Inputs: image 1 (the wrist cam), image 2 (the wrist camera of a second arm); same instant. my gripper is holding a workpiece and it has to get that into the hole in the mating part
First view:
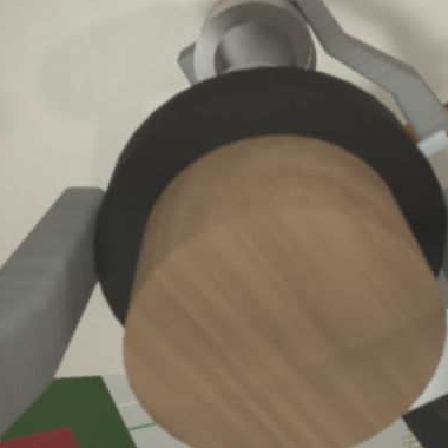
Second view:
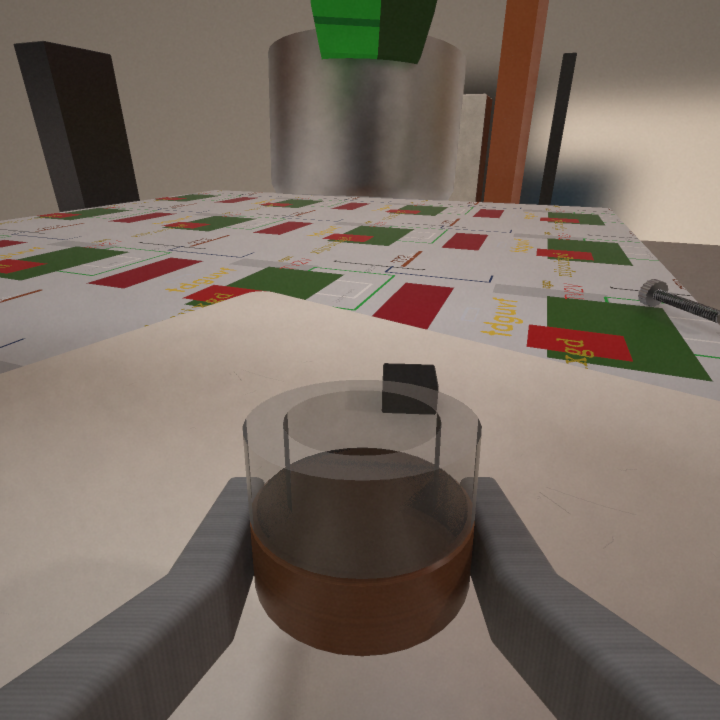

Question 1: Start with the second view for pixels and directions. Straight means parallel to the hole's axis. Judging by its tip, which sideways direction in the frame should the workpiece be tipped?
Right
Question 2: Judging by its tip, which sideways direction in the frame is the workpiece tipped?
Left
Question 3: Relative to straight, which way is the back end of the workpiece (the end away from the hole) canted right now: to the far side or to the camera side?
Camera side
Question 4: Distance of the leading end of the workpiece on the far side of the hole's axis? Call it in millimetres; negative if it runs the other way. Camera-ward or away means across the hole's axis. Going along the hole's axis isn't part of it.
0.0
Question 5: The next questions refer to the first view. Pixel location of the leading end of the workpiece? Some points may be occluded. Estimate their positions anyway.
[254, 107]
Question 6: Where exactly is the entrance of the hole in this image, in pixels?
[255, 62]
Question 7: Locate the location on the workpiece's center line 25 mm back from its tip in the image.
[261, 158]
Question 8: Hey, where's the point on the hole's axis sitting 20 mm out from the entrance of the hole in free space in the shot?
[255, 84]
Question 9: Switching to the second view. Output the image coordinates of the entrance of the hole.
[362, 417]
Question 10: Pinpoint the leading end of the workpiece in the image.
[362, 197]
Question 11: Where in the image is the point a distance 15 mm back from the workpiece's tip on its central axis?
[366, 83]
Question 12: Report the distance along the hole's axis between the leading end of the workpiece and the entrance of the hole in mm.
36.1 mm
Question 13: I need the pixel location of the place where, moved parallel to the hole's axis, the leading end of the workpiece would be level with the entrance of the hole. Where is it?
[362, 417]
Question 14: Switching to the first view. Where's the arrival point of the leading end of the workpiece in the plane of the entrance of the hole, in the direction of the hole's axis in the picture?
[255, 62]
